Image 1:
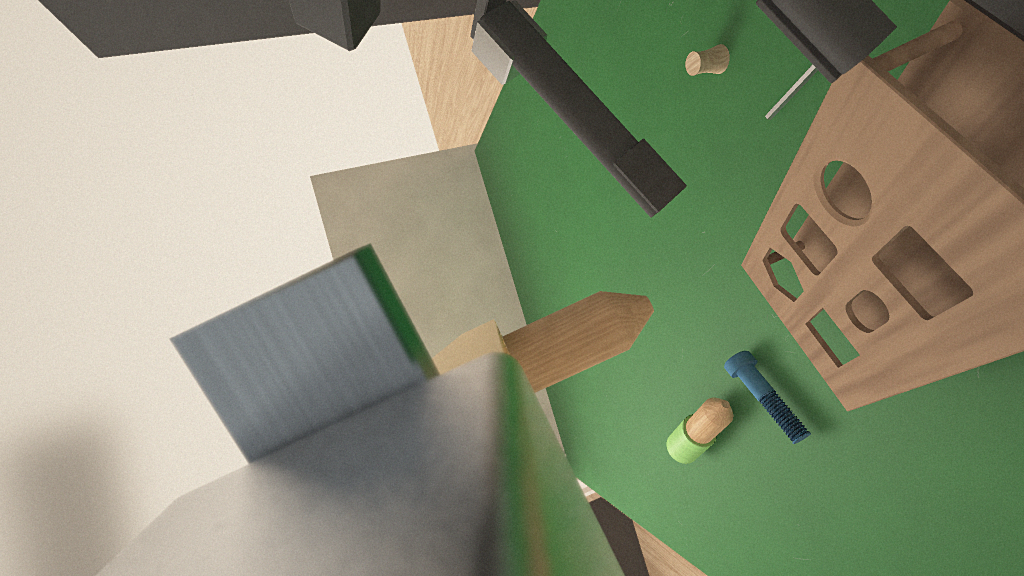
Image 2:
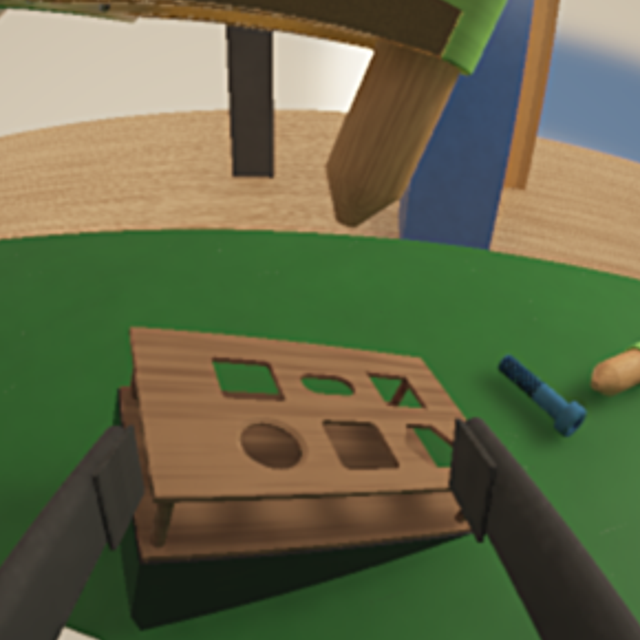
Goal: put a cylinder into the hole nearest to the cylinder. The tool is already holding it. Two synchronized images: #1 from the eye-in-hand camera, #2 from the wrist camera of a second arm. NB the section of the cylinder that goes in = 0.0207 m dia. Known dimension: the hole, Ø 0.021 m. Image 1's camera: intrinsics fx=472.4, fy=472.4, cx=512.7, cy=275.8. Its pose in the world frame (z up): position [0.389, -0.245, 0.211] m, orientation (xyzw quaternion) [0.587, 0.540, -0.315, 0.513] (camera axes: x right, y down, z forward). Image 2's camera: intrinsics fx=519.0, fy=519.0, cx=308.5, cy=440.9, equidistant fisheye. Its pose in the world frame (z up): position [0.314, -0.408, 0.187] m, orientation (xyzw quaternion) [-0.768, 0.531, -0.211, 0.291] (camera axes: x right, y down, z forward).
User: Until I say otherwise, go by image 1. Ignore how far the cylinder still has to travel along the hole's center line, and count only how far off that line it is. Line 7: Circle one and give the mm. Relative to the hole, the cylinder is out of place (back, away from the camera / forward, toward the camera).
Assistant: Forward, toward the camera, 4 mm
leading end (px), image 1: x=649, y=303
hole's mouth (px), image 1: x=841, y=192
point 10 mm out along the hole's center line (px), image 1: x=812, y=205
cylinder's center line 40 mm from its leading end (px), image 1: x=536, y=356
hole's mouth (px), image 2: x=272, y=442
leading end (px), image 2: x=345, y=223
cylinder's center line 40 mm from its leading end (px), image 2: x=407, y=82
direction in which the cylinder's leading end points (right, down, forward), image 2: [-0.34, 0.71, 0.62]
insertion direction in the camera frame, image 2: [-0.34, 0.71, 0.62]
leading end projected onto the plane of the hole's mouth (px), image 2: x=262, y=426
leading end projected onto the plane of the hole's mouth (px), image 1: x=858, y=207
